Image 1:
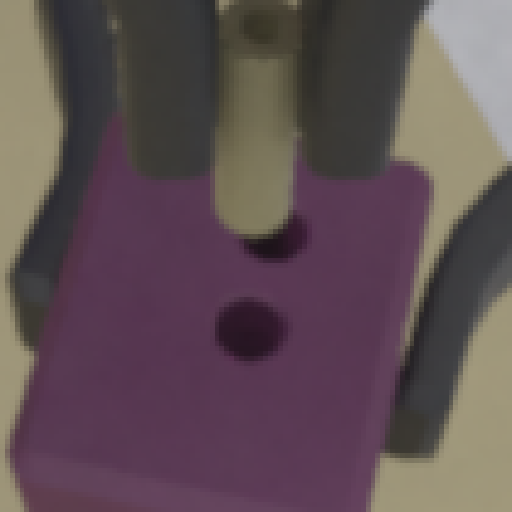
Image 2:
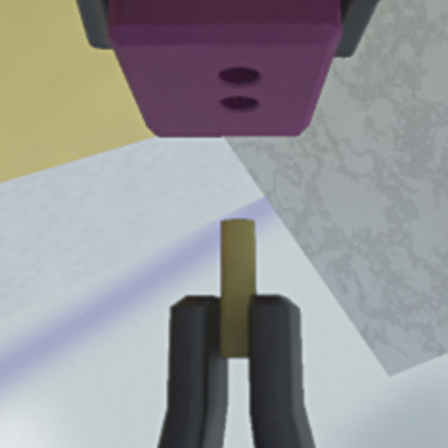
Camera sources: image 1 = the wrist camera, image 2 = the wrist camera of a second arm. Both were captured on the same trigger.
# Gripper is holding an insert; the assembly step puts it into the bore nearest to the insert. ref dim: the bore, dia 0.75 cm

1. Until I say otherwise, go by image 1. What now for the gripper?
It's lined up and straight, so push it straight in.
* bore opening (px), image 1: (248, 326)
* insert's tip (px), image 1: (252, 203)
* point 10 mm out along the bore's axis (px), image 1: (251, 279)
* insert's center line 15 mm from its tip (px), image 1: (257, 102)
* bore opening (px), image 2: (238, 104)
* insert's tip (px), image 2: (238, 221)
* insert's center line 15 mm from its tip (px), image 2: (238, 303)
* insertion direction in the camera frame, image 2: [0.00, -0.95, 0.30]
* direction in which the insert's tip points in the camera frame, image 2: [0.00, -0.96, 0.29]
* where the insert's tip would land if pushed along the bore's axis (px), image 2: (237, 105)
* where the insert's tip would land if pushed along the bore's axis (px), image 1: (246, 326)
